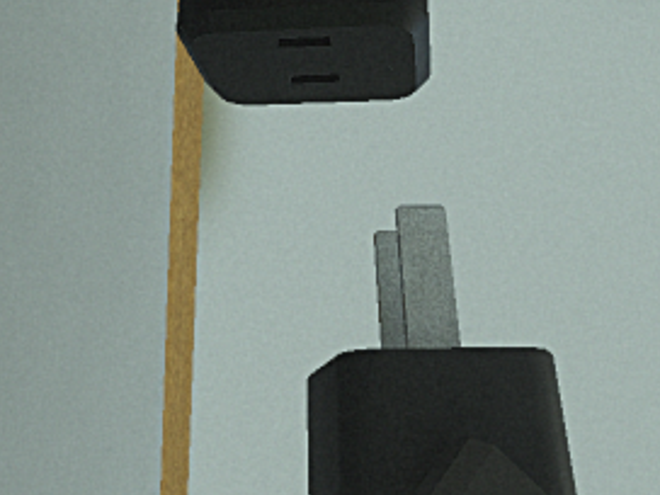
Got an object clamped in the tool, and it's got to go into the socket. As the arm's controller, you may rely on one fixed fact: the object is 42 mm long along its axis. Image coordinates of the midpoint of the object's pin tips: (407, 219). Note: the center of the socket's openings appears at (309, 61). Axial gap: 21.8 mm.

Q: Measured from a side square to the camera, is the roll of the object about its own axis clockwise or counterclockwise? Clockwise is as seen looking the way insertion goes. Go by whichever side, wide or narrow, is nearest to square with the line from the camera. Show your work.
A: Across its leading end, its midline runs from (384, 218) to (430, 219)
Square to the camera, that would run from (384, 220) to (430, 217)
So it's rolled about 16° clockwise
Answer: Clockwise
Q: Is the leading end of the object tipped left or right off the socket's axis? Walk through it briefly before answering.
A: Leading end at (407, 219)
20 mm back along its center line: (422, 386)
If it were straight, that would be at (415, 387)
The difference has a component of 6.4 px right
At about 8.26 px/mm, that's 6.4 / 8.26 = 0.8 mm
Its rear end leans asin(0.8 / 20) = 2° that way, so its leading end points left
Answer: Left
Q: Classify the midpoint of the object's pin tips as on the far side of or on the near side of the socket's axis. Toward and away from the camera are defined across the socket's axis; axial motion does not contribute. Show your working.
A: Leading end at (407, 219), socket at (309, 61)
Gap along the axis ≈ 21.8 mm
Pushed straight in, it lands at (400, 69)
Its miss has a component of 9.2 px to the far side
Scale that way ≈ 2.83 px/mm
Offset = 9.2 / 2.83 = 3.3 mm
Answer: Far side
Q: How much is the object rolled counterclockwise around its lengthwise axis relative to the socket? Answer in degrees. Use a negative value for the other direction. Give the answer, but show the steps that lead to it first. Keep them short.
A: Across its leading end, its midline runs from (384, 218) to (430, 219)
Matched to the socket, that would run from (384, 220) to (430, 217)
So it's rolled about 16° clockwise
Answer: -16
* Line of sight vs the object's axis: 76°
